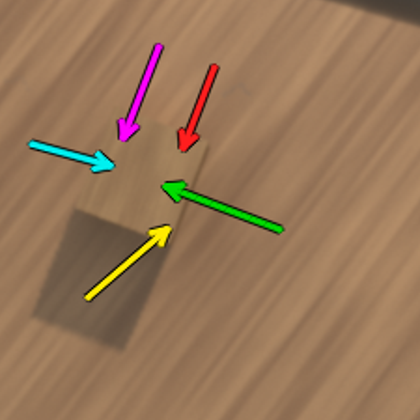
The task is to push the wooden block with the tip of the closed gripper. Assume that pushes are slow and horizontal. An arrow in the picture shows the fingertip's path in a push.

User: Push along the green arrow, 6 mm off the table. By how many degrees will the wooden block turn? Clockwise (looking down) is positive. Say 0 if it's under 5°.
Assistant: 0
